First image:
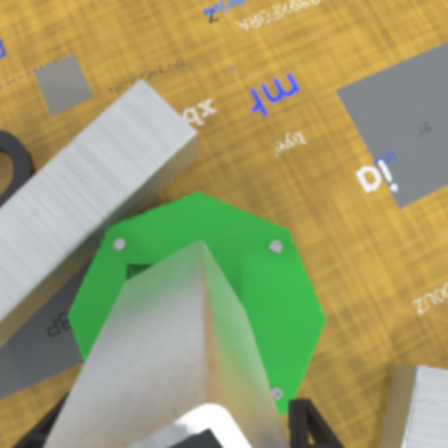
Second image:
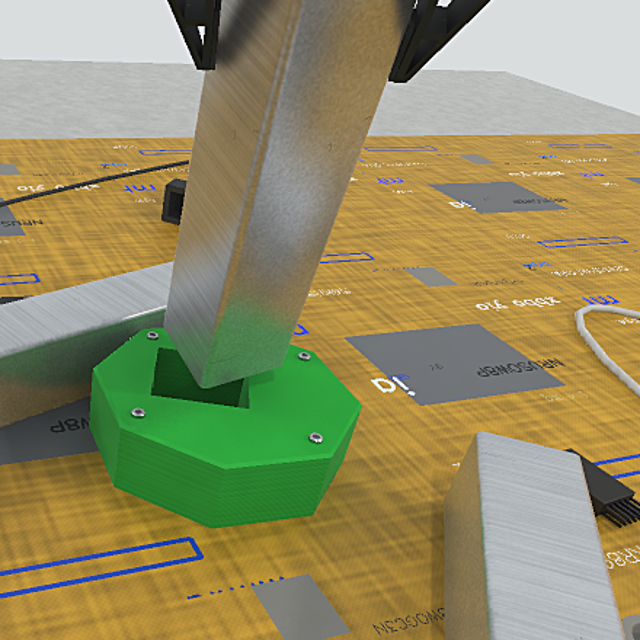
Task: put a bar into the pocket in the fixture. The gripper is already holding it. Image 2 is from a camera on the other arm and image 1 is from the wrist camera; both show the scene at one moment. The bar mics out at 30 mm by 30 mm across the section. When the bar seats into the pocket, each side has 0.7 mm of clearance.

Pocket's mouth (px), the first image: [171, 310]
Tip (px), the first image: [185, 300]
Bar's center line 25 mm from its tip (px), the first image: [184, 320]
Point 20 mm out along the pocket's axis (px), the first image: [168, 305]
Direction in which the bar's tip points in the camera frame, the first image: [-0.06, -0.09, 0.99]
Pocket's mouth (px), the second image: [201, 376]
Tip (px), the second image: [222, 344]
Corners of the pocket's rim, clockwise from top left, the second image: [158, 347], [248, 359], [249, 408], [150, 395]
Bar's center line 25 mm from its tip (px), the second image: [237, 285]
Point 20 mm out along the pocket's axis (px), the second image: [211, 321]
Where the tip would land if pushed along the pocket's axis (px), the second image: [216, 375]
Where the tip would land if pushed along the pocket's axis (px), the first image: [186, 303]
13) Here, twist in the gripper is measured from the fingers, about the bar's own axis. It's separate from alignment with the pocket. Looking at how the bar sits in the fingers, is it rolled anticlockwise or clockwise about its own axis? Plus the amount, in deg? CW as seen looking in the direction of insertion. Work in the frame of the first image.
31° anticlockwise
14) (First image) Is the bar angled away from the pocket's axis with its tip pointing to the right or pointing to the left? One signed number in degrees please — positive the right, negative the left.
-1
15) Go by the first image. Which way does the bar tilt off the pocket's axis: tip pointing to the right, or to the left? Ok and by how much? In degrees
1° left
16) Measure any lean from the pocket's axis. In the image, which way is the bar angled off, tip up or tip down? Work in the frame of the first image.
Tip up
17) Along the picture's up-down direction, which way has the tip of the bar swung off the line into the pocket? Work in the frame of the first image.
Upward
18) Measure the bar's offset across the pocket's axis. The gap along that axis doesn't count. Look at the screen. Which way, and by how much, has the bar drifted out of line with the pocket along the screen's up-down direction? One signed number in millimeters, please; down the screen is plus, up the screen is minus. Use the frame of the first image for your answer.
-2.3 mm
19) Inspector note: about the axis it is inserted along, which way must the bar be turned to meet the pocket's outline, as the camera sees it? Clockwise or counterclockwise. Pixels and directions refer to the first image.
clockwise
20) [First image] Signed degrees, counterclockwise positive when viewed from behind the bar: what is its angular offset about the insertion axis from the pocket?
+31
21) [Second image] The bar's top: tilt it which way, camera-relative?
Away from the camera.
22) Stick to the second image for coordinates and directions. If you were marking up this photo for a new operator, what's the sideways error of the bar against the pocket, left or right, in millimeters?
Right, 4.7 mm
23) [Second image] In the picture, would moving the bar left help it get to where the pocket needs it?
Yes
